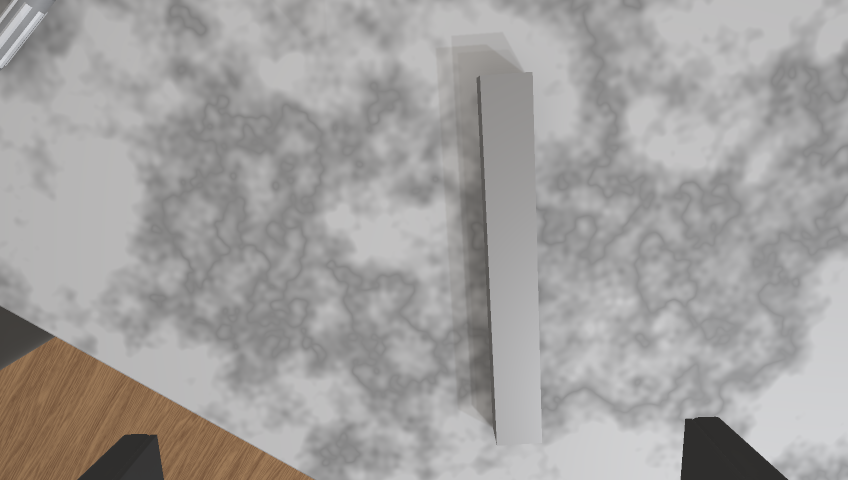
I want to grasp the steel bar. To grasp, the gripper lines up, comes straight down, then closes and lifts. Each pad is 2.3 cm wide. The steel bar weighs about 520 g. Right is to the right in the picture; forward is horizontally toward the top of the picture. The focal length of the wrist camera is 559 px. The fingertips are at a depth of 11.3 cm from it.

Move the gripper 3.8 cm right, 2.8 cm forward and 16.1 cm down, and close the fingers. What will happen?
It's held firmly, and lifts cleanly.

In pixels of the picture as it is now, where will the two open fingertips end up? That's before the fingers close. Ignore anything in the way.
(392, 211) and (612, 204)
